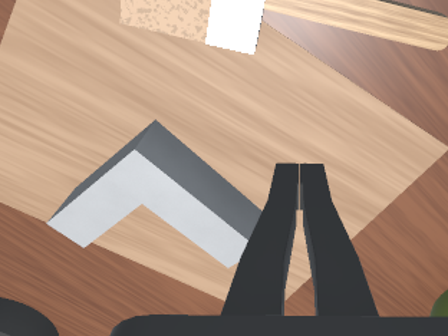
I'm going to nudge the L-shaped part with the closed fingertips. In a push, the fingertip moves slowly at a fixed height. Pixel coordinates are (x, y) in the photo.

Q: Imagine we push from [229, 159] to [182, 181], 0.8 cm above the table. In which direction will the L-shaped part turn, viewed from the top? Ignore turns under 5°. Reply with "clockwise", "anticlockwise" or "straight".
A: straight

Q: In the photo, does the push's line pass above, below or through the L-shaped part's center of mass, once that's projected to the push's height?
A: Through it

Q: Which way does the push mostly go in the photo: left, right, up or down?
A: left
